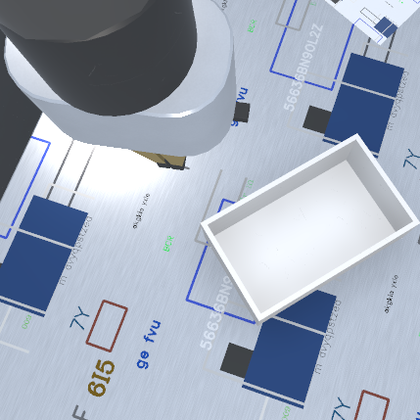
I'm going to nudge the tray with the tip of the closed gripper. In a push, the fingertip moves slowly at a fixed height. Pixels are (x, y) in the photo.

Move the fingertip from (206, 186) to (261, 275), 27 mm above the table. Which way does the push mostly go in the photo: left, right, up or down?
down

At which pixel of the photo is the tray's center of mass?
(306, 232)

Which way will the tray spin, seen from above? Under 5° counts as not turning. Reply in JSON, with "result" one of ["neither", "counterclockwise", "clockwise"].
{"result": "counterclockwise"}
